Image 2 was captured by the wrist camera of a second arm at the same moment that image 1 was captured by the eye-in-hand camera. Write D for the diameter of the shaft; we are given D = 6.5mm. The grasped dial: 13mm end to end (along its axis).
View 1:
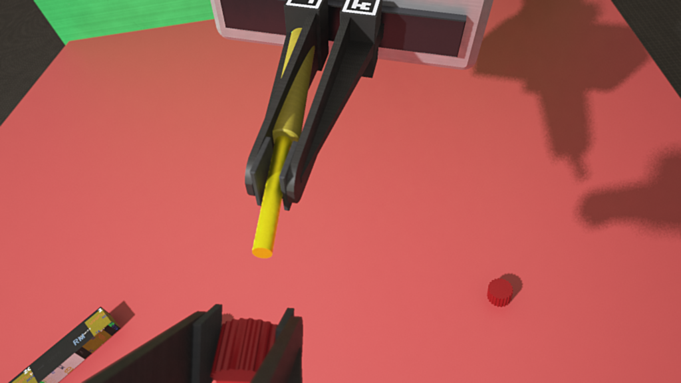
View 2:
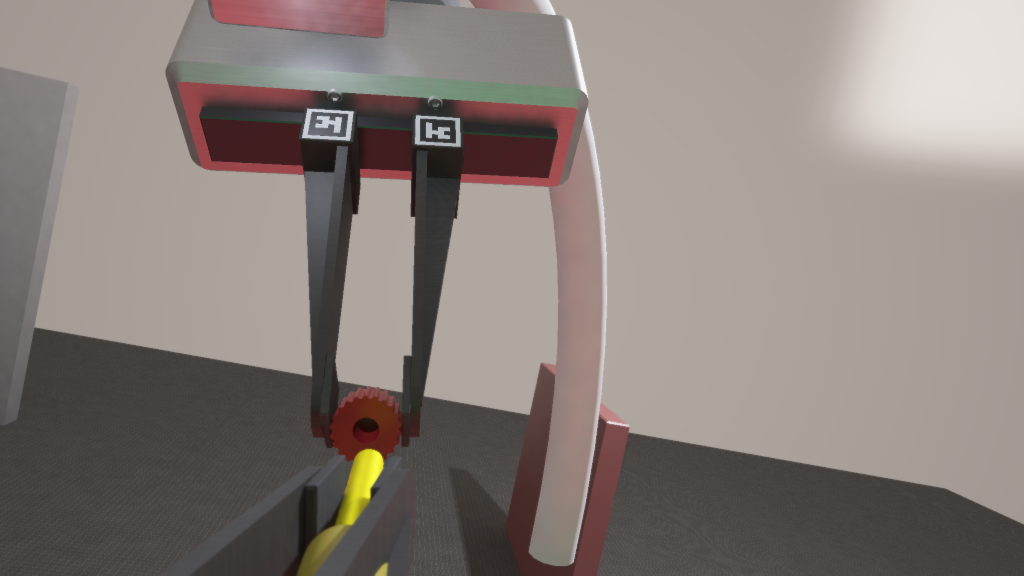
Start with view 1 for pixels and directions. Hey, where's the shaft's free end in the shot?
(262, 253)
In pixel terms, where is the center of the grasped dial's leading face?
(254, 331)
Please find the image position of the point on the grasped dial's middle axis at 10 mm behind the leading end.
(247, 368)
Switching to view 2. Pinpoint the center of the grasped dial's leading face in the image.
(366, 430)
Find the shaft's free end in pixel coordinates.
(368, 463)
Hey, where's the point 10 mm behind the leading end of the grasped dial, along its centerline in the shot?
(368, 421)
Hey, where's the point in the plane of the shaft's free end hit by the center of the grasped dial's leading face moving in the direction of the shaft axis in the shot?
(358, 459)
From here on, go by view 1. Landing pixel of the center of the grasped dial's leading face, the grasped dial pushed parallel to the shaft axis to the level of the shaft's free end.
(268, 251)
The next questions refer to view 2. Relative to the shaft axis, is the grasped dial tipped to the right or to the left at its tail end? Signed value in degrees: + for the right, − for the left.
0
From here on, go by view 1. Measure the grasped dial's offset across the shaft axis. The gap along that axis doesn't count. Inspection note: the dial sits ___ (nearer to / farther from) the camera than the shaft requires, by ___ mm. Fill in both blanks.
Nearer to, 1.4 mm
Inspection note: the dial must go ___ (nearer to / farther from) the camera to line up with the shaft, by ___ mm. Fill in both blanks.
Farther from, 1.4 mm
